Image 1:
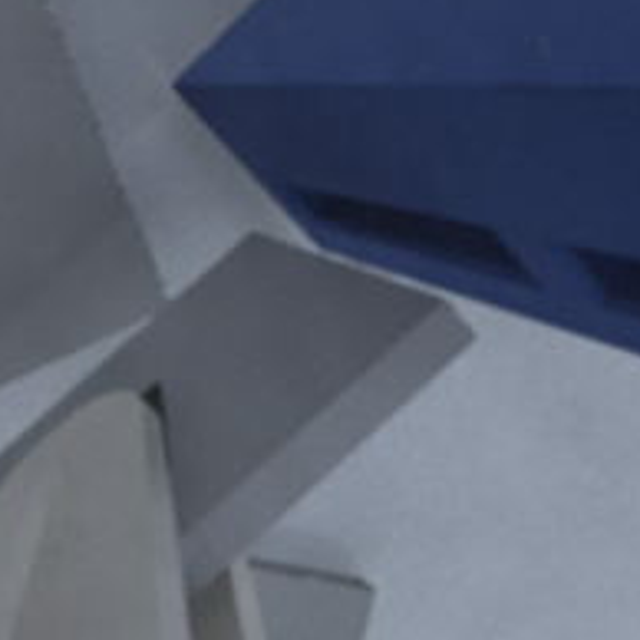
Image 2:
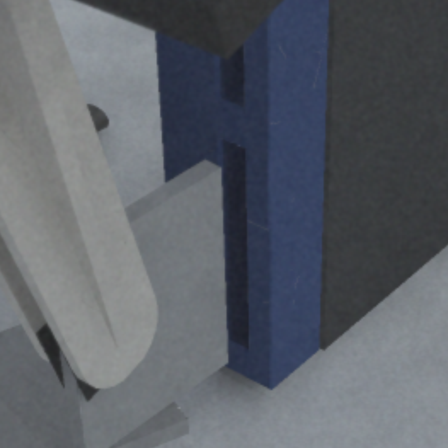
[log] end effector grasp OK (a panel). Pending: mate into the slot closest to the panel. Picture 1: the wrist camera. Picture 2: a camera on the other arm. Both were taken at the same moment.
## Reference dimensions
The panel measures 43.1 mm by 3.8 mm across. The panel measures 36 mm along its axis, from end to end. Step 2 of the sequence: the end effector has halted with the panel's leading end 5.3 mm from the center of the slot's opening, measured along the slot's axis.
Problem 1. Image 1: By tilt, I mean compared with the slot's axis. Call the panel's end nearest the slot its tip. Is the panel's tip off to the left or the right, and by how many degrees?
The right, 4°

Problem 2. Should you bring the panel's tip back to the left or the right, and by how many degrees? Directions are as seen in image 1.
The left, 4°

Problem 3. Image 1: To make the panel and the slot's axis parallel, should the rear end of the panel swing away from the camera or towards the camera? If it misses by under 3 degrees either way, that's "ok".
ok

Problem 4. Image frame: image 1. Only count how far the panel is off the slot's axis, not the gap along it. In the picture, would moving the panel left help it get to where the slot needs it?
Yes
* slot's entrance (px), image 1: (382, 225)
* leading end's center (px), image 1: (345, 273)
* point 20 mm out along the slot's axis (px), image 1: (220, 390)
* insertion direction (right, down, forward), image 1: [0.71, -0.70, 0.09]
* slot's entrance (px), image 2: (234, 252)
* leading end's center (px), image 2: (217, 266)
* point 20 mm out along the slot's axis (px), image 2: (161, 306)
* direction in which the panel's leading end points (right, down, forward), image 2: [0.69, -0.53, 0.50]
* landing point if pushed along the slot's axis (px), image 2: (236, 252)
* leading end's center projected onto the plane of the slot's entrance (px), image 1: (387, 230)

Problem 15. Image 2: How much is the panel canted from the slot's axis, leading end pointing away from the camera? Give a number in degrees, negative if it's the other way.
-3
